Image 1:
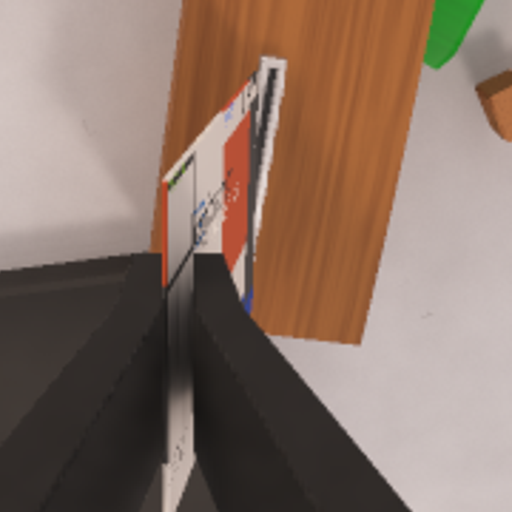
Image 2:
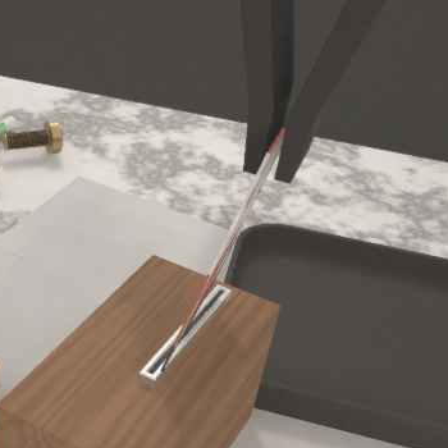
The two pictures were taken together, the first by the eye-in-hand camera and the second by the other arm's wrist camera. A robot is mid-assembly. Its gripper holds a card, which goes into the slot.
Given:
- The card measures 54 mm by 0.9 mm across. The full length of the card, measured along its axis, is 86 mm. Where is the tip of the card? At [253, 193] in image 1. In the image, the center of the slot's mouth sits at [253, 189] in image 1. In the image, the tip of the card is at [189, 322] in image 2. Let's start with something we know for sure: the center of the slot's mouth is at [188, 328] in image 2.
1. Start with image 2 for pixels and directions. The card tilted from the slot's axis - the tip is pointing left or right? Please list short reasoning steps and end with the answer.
Tip at [189, 322]
50 mm back along its center line: [245, 210]
If it were straight, that would be at [213, 195]
The difference has a component of 33.9 px right
At about 3.38 px/mm, that's 33.9 / 3.38 = 10.0 mm
Its back end leans asin(10.0 / 50) = 12° that way, so its tip points left
=> Left

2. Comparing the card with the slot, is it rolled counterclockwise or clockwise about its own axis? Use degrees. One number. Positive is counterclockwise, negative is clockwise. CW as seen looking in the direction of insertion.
8

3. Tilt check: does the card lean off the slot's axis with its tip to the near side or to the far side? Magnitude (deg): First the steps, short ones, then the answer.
If it were straight, the card would be seen about 52° from end-on
It's seen about 49° from end-on
Its back end leans 52 - 49 = 3° to the near side, so its tip points to the far side
=> Far side, 3 deg

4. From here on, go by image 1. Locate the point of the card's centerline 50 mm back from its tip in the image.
[212, 276]

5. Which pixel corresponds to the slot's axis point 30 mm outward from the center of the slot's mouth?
[264, 239]

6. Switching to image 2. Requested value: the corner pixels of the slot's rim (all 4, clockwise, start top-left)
[219, 289], [223, 291], [153, 372], [148, 369]

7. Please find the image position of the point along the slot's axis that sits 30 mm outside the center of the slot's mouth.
[202, 255]

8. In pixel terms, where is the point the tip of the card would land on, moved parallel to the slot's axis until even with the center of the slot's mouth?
[188, 328]

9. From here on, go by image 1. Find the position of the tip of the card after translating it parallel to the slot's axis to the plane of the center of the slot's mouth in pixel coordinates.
[253, 189]
